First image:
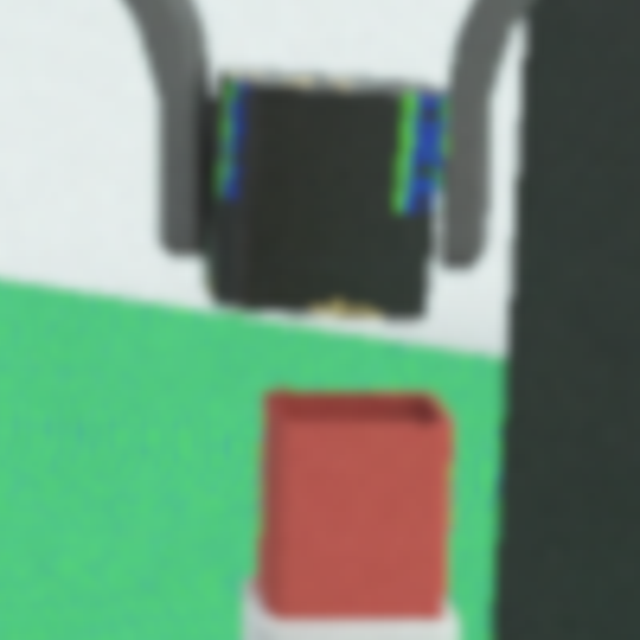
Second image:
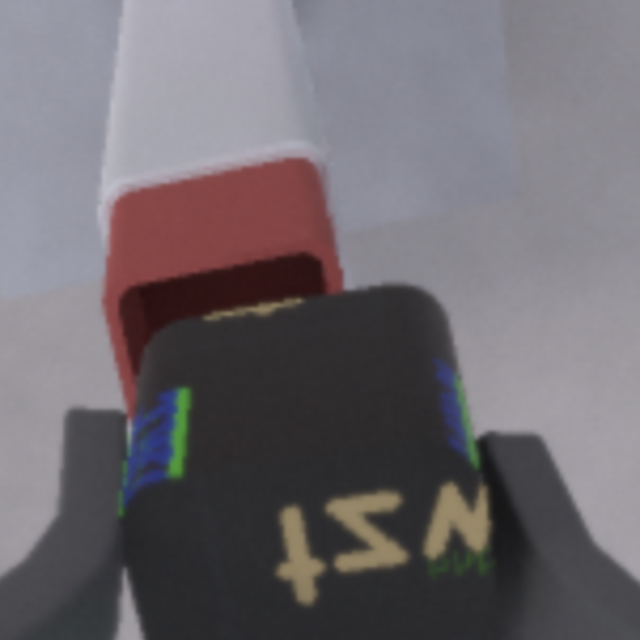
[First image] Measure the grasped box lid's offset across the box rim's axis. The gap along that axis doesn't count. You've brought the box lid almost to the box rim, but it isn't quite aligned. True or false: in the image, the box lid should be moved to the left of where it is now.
False
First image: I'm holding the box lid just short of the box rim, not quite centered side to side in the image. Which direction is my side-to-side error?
Leftward.
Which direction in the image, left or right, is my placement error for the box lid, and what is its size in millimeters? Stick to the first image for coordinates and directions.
Left, 5.3 mm
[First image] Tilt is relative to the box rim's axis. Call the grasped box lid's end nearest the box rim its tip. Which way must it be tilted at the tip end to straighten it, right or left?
right
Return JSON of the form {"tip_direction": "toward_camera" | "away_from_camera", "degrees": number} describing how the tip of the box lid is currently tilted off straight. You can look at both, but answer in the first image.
{"tip_direction": "toward_camera", "degrees": 2}
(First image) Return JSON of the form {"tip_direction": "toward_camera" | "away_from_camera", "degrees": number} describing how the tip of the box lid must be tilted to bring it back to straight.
{"tip_direction": "away_from_camera", "degrees": 2}
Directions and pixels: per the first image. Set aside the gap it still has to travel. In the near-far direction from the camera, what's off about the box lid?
It's too far from the camera.
